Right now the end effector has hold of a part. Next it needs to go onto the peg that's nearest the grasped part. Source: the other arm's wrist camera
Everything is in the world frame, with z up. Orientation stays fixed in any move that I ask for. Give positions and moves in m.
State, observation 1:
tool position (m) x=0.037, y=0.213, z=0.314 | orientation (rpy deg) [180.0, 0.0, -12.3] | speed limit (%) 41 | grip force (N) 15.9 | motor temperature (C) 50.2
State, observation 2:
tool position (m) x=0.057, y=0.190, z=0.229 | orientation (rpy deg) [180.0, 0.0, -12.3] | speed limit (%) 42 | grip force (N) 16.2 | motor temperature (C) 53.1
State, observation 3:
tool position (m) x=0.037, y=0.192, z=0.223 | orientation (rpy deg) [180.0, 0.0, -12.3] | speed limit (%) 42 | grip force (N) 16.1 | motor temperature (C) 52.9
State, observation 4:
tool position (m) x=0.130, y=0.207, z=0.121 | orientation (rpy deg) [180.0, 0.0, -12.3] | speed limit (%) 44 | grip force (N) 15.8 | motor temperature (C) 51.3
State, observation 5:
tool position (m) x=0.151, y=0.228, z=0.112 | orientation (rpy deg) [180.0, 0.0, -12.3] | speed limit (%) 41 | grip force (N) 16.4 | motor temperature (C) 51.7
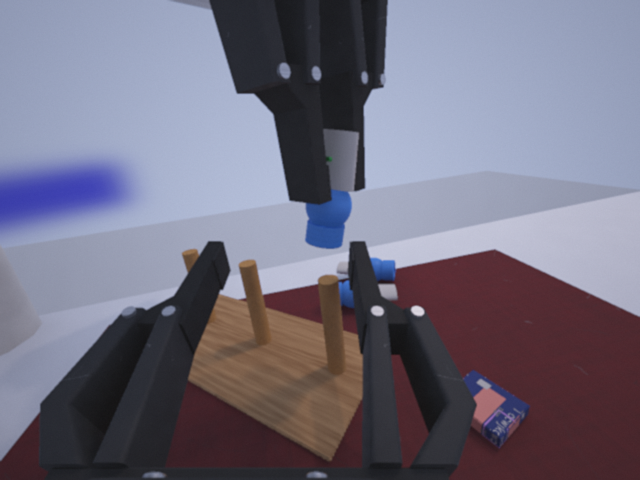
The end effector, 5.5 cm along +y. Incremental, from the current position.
x=0.000, y=0.055, z=0.000
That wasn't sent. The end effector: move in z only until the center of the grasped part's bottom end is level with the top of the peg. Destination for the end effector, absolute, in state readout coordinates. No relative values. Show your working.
Now at x=0.151, y=0.228, z=0.112
Move by x=0.000, y=0.000, z=-0.022
x: 0.151 + 0.000 = 0.151
y: 0.228 + 0.000 = 0.228
z: 0.112 - 0.022 = 0.090
=> x=0.151, y=0.228, z=0.090
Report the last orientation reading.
[180.0, 0.0, -12.3]
